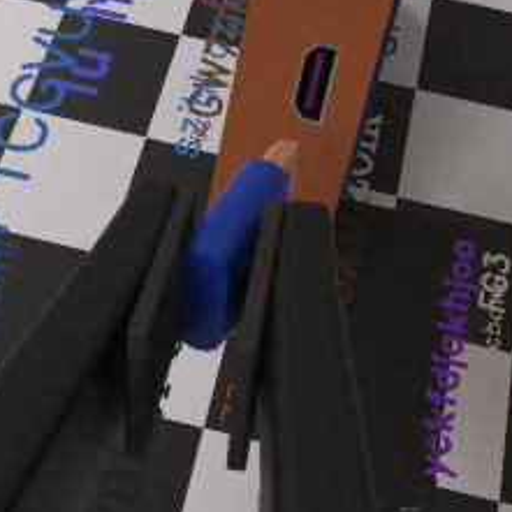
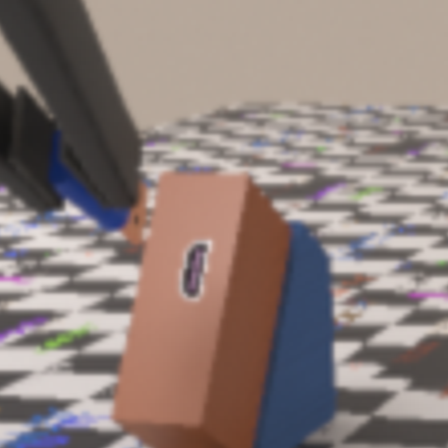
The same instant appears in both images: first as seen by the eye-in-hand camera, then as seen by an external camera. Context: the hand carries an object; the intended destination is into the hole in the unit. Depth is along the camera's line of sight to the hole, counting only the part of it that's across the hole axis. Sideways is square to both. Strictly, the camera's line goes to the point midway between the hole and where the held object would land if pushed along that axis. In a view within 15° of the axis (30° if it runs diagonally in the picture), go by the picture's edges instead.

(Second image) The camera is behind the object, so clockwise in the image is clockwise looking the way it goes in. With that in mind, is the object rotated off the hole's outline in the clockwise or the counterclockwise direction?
It's rotated off in the counterclockwise direction.
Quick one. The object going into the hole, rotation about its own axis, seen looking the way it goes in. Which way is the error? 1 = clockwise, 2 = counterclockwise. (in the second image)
2
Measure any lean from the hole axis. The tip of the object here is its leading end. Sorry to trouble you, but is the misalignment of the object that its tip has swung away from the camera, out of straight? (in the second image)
No
